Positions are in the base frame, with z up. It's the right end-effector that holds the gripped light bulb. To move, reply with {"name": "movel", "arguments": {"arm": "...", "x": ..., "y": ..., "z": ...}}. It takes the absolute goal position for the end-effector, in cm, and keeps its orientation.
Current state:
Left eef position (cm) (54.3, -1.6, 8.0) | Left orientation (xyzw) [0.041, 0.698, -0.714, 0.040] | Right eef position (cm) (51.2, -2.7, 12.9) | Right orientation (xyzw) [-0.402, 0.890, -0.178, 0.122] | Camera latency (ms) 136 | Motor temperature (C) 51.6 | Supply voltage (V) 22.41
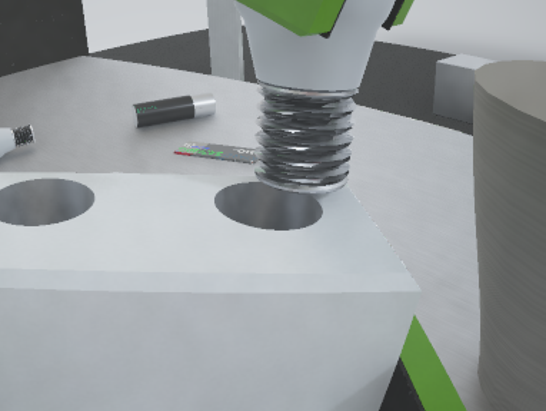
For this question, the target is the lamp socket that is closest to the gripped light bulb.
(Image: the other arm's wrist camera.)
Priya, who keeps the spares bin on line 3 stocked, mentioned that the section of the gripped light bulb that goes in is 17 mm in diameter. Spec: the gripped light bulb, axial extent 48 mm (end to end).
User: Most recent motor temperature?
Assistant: 51.6 C

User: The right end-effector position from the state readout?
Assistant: (51.2, -2.7, 12.9)
